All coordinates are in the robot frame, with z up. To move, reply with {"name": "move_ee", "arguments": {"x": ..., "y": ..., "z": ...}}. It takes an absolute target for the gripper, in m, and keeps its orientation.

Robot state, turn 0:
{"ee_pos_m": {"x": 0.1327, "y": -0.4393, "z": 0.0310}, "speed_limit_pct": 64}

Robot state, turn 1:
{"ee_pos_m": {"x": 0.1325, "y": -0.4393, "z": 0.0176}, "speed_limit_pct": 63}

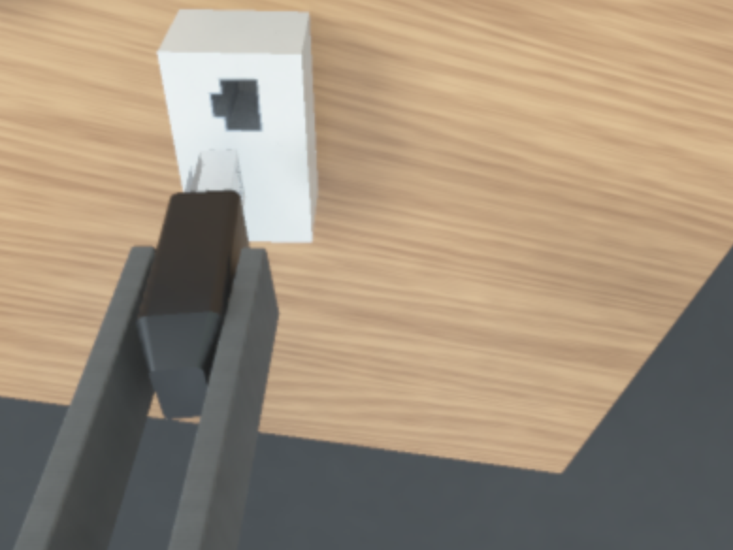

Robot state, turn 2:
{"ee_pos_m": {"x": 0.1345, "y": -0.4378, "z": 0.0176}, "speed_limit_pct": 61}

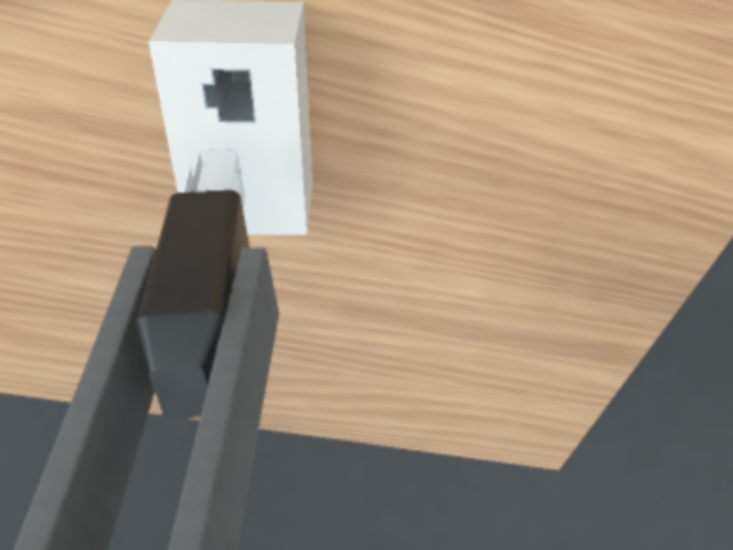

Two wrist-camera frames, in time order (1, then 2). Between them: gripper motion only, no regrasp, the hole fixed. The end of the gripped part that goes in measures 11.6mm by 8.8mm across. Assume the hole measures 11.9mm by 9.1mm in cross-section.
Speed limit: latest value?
61%
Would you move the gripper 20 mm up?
{"name": "move_ee", "arguments": {"x": 0.1345, "y": -0.4378, "z": 0.0376}}
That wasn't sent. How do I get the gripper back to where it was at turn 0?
{"name": "move_ee", "arguments": {"x": 0.1327, "y": -0.4393, "z": 0.0310}}
